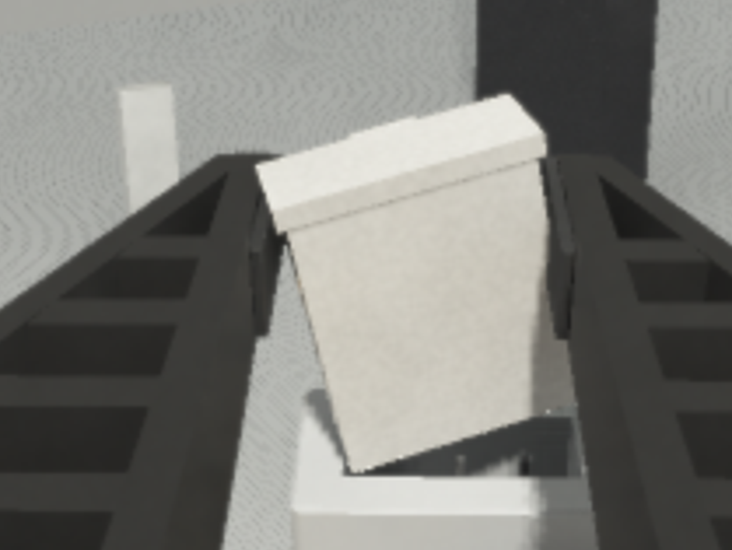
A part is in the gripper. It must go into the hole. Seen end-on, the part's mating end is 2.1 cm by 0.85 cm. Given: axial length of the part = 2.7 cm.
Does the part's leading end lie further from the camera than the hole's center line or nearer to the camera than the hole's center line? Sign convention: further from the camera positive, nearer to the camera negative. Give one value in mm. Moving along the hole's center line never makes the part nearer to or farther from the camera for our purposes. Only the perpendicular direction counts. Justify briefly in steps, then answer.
Leading end at (453, 413), hole at (460, 445)
Gap along the axis ≈ 2.2 mm
Pushed straight in, it lands at (452, 432)
Its miss has a component of 12.6 px further from the camera
Scale that way ≈ 6.96 px/mm
Offset = 12.6 / 6.96 = 1.8 mm
Answer: +1.8
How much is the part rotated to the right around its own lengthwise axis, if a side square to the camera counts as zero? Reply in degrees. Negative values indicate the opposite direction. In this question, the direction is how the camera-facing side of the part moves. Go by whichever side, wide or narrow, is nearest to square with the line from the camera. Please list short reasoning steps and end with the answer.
Across its leading end, its midline runs from (343, 447) to (560, 380)
Square to the camera, that would run from (341, 437) to (565, 389)
So it's rolled about 9° to the right
Answer: +9
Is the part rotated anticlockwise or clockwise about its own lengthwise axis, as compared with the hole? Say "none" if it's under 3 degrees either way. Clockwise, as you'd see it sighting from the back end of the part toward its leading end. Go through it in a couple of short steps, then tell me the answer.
Across its leading end, its midline runs from (343, 447) to (560, 380)
Matched to the hole, that would run from (341, 429) to (567, 396)
So it's rolled about 15° anticlockwise
Answer: anticlockwise
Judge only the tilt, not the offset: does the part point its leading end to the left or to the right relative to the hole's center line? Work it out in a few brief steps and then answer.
Leading end at (453, 413)
20 mm back along its center line: (412, 226)
If it were straight, that would be at (457, 224)
The difference has a component of 45.2 px to the left
At about 11.86 px/mm, that's 45.2 / 11.86 = 3.8 mm
Its back end leans asin(3.8 / 20) = 11° that way, so its leading end points to the right
Answer: right
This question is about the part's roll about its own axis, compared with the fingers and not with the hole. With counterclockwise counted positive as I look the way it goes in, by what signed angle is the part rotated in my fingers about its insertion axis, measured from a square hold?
15°
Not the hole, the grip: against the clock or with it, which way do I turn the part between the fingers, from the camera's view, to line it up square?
with
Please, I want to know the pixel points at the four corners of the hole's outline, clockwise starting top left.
(346, 414), (571, 416), (582, 478), (341, 476)
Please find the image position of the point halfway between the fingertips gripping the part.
(412, 196)
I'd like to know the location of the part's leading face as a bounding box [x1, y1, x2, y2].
[334, 356, 576, 476]
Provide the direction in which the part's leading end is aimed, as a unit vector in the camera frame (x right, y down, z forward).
[0.19, 0.86, 0.47]
